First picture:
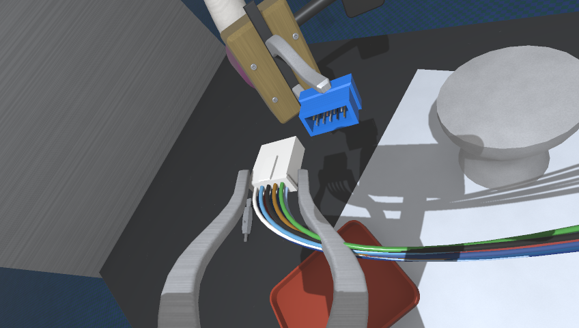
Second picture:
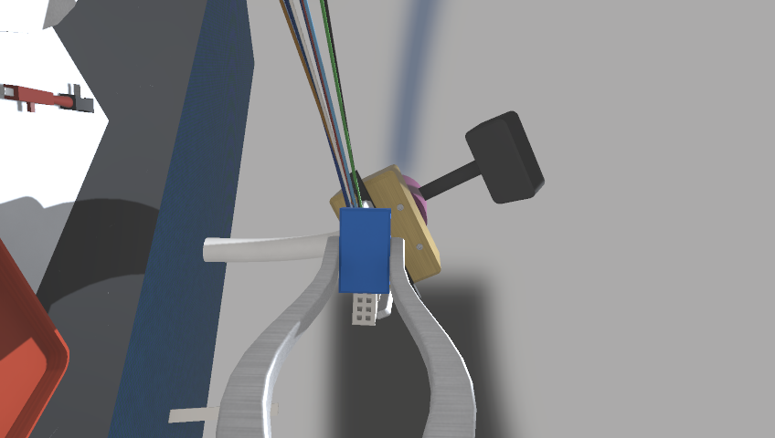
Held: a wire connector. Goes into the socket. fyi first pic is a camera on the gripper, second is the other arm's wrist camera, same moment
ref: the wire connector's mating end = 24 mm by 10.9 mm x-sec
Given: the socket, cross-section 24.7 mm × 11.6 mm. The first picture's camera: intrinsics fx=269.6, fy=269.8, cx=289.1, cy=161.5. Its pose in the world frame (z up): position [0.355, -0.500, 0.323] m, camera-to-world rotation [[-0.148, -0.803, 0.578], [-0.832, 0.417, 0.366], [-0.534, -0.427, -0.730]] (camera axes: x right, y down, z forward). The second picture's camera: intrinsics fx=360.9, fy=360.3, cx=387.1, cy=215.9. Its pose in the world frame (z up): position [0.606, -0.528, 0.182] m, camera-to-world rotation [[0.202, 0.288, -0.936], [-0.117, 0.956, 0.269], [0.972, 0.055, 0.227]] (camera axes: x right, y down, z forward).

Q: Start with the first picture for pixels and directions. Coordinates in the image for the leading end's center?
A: (283, 146)
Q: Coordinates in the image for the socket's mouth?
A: (328, 119)
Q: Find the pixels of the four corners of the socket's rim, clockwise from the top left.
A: (304, 118), (346, 105), (353, 121), (312, 132)
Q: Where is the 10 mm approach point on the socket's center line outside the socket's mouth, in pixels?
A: (327, 131)
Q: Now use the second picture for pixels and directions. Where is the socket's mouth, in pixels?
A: (368, 242)
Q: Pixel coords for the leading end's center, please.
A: (364, 300)
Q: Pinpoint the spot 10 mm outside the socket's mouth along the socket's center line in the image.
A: (370, 239)
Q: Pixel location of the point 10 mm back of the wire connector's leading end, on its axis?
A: (366, 295)
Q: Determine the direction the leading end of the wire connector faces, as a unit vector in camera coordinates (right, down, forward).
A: [-0.01, 0.02, -1.00]
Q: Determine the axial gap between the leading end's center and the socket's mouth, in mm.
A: 9.6
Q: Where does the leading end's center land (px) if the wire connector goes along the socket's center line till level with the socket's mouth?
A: (362, 306)
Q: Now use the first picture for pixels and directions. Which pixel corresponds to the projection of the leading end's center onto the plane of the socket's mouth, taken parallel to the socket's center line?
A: (285, 135)
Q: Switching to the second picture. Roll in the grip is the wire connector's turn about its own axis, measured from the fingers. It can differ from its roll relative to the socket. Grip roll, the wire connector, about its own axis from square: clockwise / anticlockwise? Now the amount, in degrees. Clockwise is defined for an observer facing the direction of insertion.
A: 29° anticlockwise
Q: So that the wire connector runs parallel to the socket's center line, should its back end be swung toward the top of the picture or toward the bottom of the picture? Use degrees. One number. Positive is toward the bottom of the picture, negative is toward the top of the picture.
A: -3
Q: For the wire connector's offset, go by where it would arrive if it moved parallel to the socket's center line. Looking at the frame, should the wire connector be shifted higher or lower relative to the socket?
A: Higher
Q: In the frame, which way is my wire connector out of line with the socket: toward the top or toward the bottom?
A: bottom
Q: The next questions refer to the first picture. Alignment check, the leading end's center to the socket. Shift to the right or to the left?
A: Right
